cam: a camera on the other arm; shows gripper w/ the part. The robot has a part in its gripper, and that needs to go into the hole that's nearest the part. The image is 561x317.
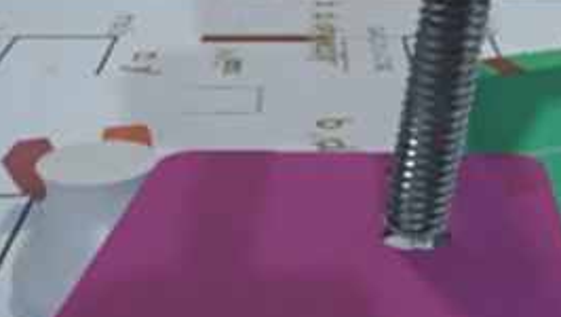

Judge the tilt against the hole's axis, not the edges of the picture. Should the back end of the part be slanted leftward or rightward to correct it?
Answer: It should be slanted leftward.

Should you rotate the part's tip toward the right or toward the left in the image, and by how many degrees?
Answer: Toward the right, 8.6°

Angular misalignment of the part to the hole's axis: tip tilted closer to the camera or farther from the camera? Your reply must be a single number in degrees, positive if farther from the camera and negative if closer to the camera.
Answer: +8.2

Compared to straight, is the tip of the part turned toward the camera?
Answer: No

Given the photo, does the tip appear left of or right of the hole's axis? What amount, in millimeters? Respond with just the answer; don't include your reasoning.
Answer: 0.5 mm left
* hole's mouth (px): [415, 235]
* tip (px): [413, 224]
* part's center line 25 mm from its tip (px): [431, 132]
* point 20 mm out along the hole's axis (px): [417, 157]
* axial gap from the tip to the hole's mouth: 2.0 mm
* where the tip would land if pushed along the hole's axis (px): [413, 232]
